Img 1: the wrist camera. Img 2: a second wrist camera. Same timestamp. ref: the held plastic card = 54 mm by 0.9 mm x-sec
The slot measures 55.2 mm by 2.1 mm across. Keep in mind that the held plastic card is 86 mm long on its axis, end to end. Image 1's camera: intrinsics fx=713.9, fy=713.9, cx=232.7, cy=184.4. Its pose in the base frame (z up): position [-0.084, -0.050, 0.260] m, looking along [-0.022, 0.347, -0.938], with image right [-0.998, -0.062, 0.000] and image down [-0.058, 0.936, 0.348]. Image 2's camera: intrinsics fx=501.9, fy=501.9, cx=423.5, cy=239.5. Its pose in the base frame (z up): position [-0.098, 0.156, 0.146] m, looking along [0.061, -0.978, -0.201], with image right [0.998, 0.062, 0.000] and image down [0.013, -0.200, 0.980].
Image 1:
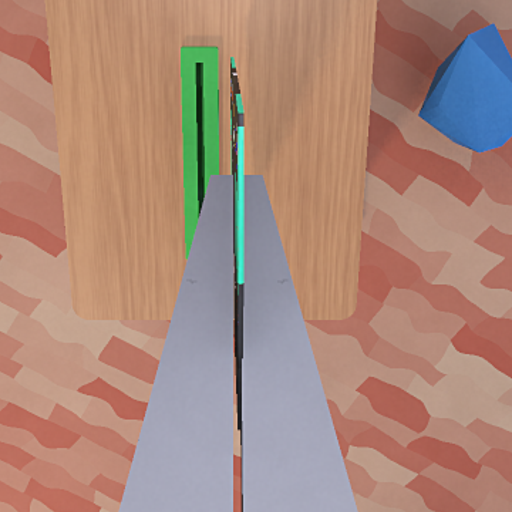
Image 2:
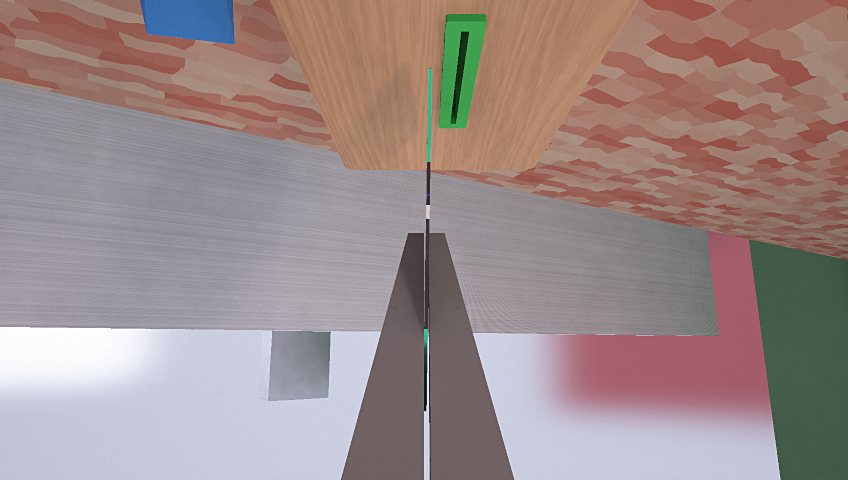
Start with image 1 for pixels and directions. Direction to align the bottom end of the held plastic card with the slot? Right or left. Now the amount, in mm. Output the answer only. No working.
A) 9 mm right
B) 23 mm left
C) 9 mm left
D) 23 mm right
C
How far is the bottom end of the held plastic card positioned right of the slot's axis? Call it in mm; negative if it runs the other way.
9
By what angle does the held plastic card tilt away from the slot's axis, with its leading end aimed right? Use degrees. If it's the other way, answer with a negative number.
-0.6
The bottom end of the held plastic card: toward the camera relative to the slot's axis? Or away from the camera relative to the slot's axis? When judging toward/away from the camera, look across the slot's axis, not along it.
toward
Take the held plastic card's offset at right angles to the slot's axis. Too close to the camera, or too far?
Too close.
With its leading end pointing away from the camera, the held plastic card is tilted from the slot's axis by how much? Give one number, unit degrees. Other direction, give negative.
4.8
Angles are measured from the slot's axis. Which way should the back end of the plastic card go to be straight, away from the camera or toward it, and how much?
Away from the camera, 4.8 degrees.
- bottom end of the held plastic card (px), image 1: [232, 156]
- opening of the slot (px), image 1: [200, 159]
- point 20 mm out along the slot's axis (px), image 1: [197, 183]
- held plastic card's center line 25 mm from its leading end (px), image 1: [234, 180]
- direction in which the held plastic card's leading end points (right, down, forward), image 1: [-0.02, -0.27, 0.96]
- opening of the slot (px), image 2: [458, 85]
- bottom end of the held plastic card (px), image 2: [429, 107]
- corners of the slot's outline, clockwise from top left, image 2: [461, 32], [469, 32], [456, 123], [450, 123]
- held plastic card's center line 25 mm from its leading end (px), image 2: [427, 186]
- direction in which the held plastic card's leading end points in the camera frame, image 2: [0.02, -0.99, 0.12]
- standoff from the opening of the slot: 6 mm
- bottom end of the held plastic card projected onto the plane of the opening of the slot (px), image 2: [429, 90]
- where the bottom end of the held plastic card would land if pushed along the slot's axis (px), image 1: [232, 150]
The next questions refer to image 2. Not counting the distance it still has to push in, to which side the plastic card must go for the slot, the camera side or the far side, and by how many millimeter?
To the camera side, 2 mm.
